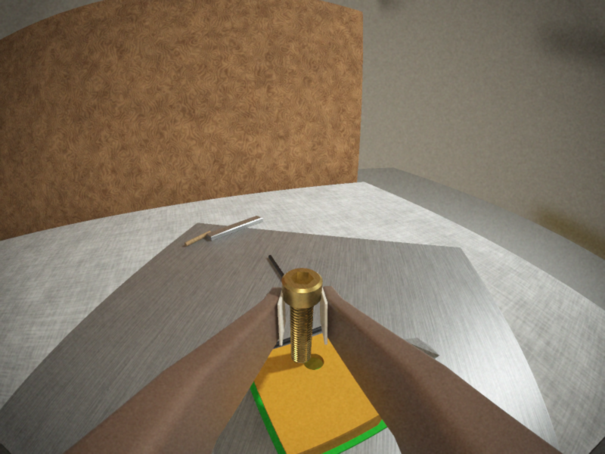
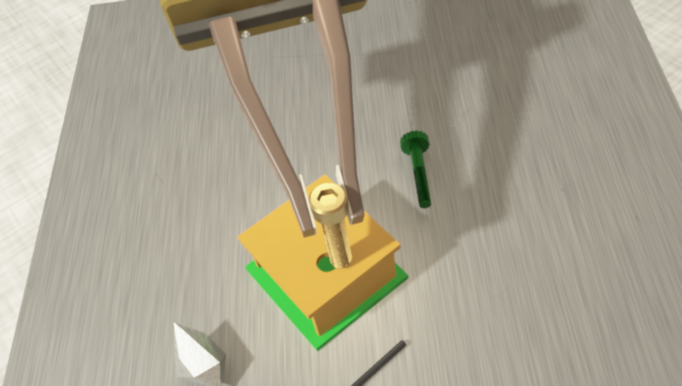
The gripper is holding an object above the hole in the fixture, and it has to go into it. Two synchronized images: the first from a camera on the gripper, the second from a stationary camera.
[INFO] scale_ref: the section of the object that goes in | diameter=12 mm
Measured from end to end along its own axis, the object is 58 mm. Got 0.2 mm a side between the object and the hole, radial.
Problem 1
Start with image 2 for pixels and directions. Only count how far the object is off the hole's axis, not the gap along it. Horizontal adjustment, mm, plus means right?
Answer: -7.6 mm
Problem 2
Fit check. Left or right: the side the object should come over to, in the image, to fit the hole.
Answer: Left
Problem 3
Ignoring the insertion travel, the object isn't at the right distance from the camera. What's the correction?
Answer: Move it farther from the camera.
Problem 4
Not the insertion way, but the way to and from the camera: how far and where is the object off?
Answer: 1.9 mm too close to the camera
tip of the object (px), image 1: (300, 356)
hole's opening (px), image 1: (313, 361)
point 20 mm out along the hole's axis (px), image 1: (315, 340)
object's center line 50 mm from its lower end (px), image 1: (301, 292)
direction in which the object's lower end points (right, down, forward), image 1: [-0.01, 0.91, 0.41]
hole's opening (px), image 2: (327, 262)
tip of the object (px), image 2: (341, 259)
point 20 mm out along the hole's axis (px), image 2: (322, 242)
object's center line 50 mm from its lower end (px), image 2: (329, 207)
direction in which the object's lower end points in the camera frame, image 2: [0.11, 0.58, 0.80]
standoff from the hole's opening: 2.5 mm
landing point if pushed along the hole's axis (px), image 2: (341, 261)
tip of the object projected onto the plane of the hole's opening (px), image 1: (300, 358)
